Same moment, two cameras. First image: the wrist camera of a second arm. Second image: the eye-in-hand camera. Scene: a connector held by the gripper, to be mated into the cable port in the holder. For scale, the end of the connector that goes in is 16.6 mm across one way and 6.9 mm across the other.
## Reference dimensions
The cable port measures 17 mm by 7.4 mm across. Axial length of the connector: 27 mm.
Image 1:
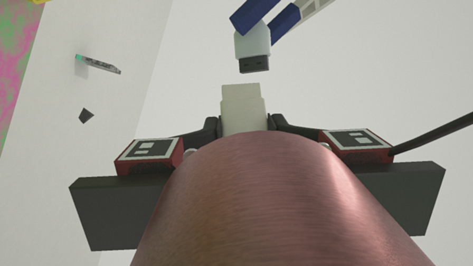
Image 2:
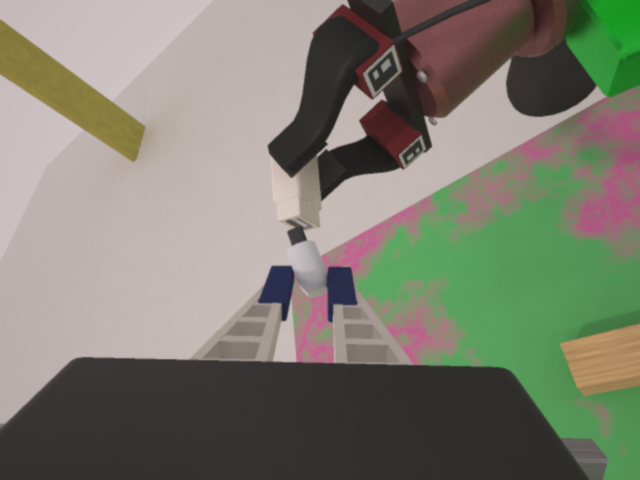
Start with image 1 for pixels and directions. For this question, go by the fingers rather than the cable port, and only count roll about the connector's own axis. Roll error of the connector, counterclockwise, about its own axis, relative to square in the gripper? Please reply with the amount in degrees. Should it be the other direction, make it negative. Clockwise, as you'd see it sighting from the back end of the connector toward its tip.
5
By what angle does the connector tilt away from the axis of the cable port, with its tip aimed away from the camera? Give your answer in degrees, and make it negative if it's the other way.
16
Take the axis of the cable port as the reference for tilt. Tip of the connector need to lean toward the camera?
Yes
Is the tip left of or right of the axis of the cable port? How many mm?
Right, 9.0 mm
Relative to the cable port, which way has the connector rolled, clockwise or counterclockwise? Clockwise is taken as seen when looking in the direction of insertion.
Clockwise
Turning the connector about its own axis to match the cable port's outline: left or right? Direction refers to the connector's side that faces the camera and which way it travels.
Right
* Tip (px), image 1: (254, 71)
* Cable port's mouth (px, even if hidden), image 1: (240, 87)
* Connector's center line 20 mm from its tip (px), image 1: (251, 35)
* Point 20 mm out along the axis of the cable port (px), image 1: (236, 55)
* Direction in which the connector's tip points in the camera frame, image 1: [0.08, 0.99, 0.08]
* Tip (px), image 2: (296, 235)
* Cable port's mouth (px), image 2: (299, 224)
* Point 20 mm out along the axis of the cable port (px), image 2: (302, 266)
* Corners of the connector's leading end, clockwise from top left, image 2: (286, 230), (301, 224), (306, 239), (291, 244)
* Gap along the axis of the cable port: 8.1 mm
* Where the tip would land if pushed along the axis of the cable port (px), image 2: (295, 217)
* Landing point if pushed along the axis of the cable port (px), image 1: (255, 84)
